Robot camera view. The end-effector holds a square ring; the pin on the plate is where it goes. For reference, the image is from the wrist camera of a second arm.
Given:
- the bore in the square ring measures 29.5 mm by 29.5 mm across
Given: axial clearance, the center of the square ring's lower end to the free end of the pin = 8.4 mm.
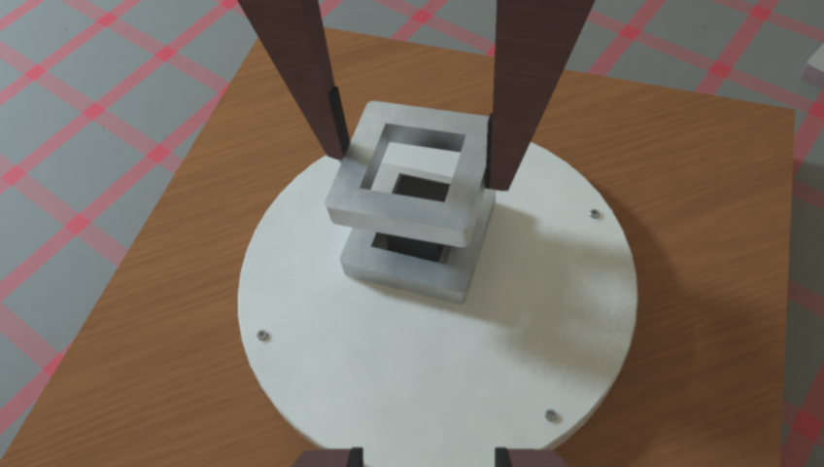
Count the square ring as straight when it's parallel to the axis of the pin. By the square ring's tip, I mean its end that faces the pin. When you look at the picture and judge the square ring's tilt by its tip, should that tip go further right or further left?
The tip should go further left.

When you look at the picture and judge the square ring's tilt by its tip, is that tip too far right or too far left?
The tip is too far right.

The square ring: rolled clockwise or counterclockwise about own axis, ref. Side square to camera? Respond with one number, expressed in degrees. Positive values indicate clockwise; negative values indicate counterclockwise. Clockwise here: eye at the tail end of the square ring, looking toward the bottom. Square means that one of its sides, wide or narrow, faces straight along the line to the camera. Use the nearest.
23.7

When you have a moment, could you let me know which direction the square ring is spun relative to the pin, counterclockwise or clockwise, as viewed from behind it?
Counterclockwise

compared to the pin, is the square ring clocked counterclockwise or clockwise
counterclockwise

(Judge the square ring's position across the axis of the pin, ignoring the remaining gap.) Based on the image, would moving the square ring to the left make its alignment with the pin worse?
No

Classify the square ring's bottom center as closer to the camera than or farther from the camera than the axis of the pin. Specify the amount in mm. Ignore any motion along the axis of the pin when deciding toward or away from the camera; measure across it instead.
Farther, 1.5 mm

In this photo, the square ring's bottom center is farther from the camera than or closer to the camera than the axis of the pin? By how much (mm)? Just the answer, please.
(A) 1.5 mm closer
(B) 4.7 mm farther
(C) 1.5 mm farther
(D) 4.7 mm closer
C
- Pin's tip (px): (416, 197)
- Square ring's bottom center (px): (416, 179)
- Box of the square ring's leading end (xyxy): [329, 119, 500, 249]
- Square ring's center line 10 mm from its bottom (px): (413, 161)
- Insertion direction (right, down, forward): [0.06, 0.52, 0.85]
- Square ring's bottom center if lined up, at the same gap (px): (415, 183)
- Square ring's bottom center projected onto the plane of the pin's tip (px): (418, 193)
